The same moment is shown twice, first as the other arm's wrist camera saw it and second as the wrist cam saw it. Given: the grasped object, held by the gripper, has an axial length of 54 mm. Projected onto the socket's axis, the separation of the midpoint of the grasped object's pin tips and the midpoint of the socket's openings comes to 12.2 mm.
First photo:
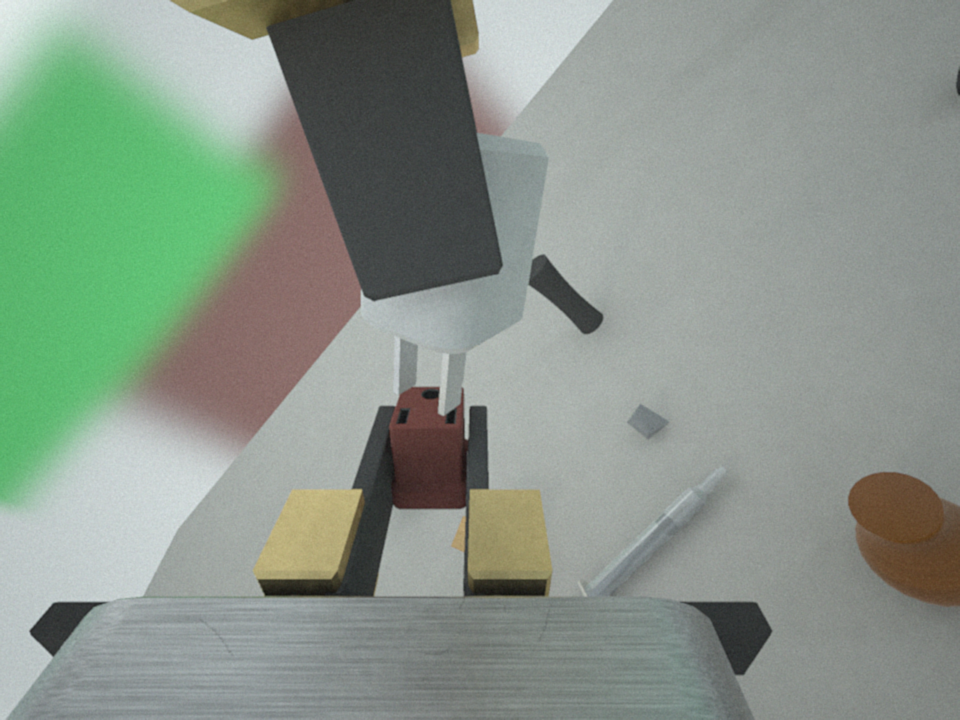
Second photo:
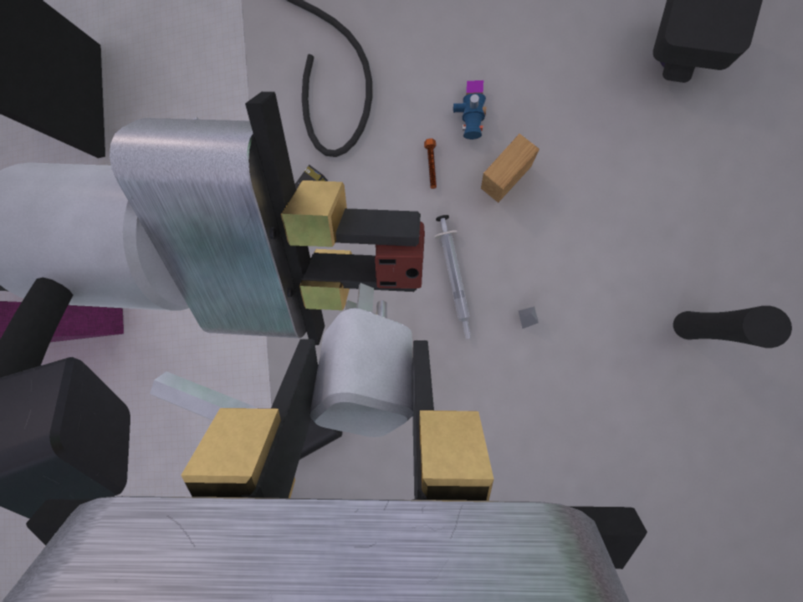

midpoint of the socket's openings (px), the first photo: (429,405)
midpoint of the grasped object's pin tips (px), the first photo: (439,390)
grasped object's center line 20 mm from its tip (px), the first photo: (446,311)
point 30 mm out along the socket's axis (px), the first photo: (422,301)
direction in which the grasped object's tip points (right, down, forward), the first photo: [-0.11, 0.89, 0.45]
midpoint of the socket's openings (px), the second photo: (399,273)
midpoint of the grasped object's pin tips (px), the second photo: (370,298)
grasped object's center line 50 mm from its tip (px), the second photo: (362,408)
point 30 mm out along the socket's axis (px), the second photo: (398,321)
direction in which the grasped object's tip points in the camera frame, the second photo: [0.00, -0.76, 0.65]
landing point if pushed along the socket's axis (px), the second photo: (372,280)
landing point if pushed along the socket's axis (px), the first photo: (441,432)

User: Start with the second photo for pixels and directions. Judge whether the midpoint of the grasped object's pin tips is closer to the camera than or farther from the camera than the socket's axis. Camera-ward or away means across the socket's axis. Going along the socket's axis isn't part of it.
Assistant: farther

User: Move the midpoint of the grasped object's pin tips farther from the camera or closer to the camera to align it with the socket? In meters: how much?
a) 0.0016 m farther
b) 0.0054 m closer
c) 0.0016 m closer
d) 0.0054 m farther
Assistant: b

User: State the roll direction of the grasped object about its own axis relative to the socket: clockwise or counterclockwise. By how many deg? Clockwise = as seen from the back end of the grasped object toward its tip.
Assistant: clockwise, 31.4°

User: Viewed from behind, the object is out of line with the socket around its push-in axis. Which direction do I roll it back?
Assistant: Counterclockwise

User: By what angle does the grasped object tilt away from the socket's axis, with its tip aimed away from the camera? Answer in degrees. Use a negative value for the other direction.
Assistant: -6.2

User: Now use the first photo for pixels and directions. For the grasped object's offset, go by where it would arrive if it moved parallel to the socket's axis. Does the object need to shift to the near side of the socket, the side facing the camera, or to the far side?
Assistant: far

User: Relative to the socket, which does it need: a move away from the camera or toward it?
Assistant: away
